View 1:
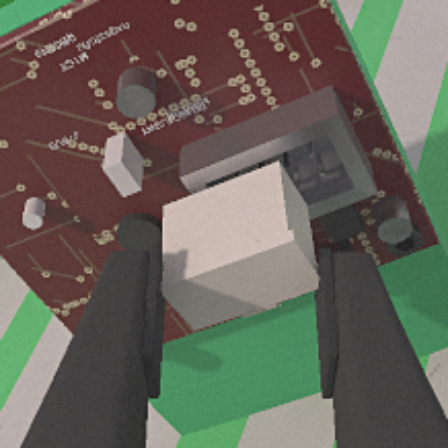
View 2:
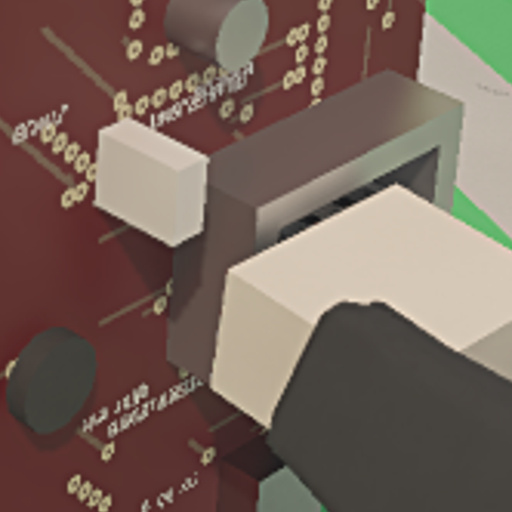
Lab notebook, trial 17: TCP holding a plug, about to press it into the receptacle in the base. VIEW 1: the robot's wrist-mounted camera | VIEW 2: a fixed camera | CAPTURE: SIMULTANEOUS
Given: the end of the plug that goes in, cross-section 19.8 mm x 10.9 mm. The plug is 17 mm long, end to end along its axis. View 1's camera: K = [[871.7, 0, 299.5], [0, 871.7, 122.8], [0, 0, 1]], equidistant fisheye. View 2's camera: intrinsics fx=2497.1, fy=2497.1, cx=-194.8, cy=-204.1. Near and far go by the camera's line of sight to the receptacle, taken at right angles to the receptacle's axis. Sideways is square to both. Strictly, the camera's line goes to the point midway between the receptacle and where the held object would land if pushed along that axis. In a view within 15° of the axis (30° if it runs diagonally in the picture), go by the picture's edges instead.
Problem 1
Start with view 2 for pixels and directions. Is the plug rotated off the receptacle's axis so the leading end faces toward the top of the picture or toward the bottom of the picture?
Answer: up
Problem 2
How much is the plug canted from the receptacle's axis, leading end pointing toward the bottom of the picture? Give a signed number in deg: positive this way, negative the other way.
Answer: -4
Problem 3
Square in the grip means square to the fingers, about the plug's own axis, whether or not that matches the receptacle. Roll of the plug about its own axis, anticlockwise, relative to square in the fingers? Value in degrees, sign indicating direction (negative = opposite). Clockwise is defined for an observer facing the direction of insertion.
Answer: 26
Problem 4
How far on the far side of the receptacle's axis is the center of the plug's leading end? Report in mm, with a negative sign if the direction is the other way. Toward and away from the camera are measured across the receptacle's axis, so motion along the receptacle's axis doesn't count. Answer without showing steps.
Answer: -6.4
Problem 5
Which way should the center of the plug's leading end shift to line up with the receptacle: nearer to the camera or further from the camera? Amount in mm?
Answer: further, 6.4 mm
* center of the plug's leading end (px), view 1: [235, 204]
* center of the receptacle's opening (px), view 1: [280, 186]
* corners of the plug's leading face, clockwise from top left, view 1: [163, 204], [278, 159], [307, 204], [195, 245]
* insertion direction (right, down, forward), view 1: [-0.10, -0.58, 0.81]
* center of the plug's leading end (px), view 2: [302, 282]
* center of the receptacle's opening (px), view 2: [355, 249]
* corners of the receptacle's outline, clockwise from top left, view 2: [279, 229], [440, 144], [425, 267], [267, 358]
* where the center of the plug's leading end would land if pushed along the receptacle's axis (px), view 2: [294, 278]
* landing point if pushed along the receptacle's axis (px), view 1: [235, 201]
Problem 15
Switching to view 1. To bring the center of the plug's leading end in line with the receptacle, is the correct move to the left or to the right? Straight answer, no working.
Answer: right
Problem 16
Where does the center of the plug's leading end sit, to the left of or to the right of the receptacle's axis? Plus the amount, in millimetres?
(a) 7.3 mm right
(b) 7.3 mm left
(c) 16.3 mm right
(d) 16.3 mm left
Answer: b
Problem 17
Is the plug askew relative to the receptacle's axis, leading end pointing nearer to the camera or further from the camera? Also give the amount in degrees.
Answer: nearer, 5°
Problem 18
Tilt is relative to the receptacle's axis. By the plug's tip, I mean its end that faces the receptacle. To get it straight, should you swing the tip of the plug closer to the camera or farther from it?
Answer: farther
